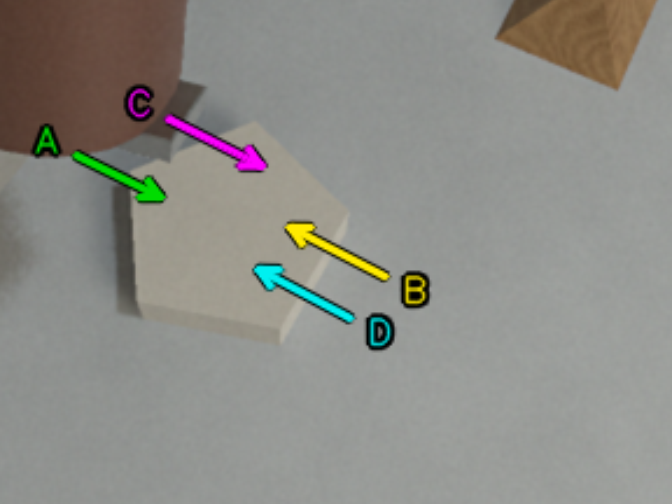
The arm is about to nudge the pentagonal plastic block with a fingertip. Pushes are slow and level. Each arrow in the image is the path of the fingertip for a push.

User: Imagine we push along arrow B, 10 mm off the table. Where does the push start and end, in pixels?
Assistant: From (385, 276) to (290, 227)

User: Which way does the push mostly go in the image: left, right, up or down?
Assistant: left

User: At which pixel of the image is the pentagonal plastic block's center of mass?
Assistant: (231, 234)

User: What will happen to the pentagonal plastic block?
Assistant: It slides, and turns counterclockwise by about 20° (seen from above).
